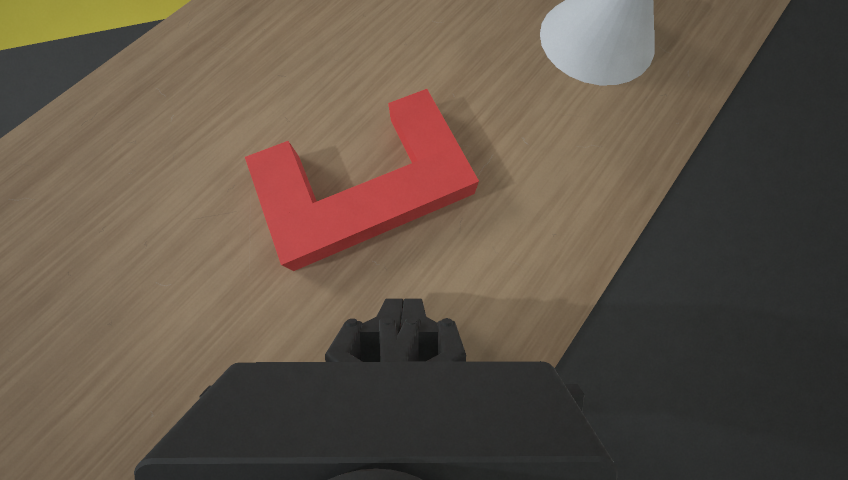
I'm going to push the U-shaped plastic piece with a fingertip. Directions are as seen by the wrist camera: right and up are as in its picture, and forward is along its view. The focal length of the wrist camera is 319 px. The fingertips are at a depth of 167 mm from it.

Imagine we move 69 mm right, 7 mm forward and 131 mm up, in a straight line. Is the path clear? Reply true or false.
true
